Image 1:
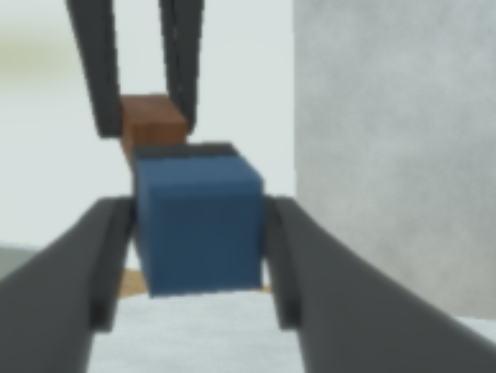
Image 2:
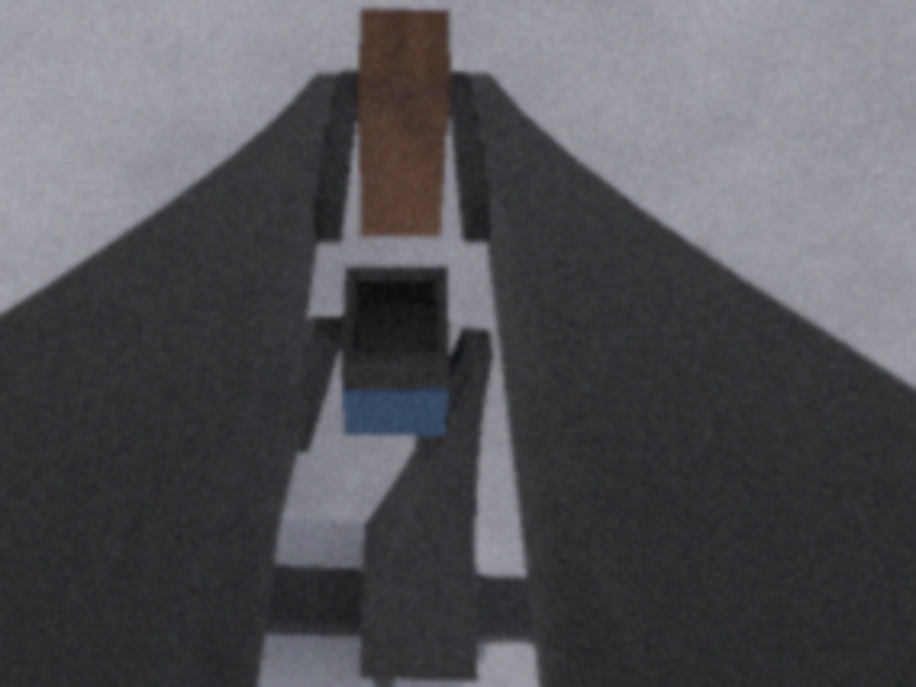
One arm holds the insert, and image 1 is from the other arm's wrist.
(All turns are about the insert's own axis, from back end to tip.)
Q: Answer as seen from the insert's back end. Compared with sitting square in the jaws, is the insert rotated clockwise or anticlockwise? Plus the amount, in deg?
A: 0 degrees
